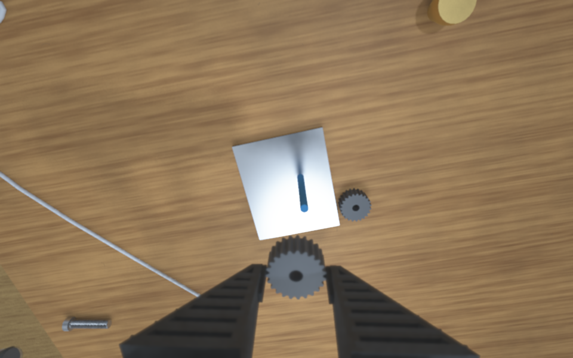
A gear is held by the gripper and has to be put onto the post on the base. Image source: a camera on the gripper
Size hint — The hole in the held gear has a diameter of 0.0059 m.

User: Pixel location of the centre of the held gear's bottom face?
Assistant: [296, 258]
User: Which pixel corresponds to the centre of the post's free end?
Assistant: [304, 208]
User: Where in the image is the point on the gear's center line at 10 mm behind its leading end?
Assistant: [296, 273]
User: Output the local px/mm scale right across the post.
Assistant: 1.7
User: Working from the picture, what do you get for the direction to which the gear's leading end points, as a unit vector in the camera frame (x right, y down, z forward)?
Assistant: [0.04, -0.36, 0.93]
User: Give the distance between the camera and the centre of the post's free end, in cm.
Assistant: 17.0 cm
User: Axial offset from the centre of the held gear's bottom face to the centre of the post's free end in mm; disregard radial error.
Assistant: 47.2 mm
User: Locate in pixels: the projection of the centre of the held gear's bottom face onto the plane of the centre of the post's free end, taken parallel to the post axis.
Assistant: [293, 209]
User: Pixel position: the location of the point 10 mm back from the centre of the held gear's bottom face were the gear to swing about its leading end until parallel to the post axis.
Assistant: [296, 273]
